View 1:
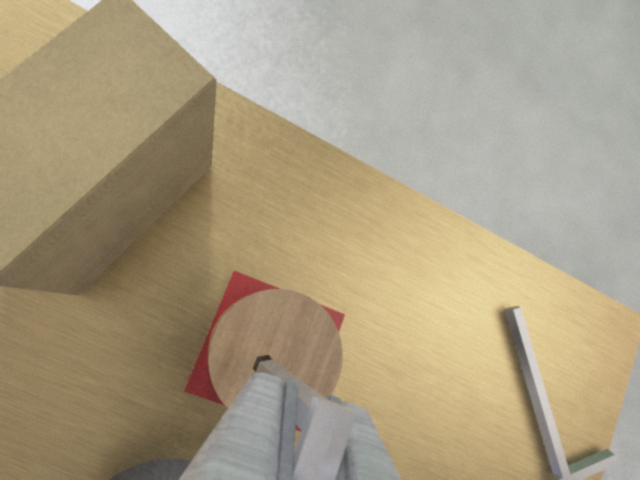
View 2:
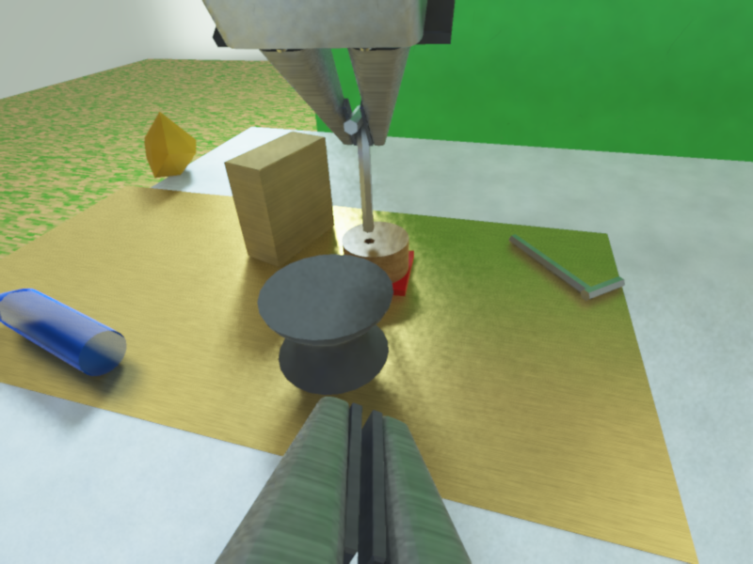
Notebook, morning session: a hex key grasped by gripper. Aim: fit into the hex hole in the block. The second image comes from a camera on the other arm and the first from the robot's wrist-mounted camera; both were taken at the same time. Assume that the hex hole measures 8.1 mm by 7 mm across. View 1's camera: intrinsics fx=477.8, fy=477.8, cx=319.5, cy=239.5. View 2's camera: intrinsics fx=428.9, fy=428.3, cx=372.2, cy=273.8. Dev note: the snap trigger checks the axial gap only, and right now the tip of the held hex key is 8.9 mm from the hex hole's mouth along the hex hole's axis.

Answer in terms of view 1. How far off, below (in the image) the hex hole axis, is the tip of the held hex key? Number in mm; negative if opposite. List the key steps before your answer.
Tip at (267,371), hex hole at (264,366)
Gap along the axis ≈ 8.9 mm
Pushed straight in, it lands at (263,368)
Its miss has a component of 2.0 px toward the bottom of the picture
Scale that way ≈ 3.06 px/mm
Offset = 2.0 / 3.06 = 0.7 mm
Answer: +0.7

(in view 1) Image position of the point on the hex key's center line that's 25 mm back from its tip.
(279,382)

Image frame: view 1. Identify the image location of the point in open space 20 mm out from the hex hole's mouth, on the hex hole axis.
(272,373)

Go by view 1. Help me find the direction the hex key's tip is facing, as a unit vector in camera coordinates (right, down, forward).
[-0.23, 0.14, 0.96]

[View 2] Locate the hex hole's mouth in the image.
(369,241)

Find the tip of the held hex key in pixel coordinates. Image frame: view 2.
(368,230)

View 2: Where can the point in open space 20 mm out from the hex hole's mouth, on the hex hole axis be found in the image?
(367,214)

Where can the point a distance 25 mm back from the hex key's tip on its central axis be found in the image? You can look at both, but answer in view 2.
(366,195)

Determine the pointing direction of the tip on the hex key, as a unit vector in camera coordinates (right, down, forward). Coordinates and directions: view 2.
[0.04, 0.80, 0.59]

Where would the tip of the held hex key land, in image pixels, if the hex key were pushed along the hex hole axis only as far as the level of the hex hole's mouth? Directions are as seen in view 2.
(369,241)
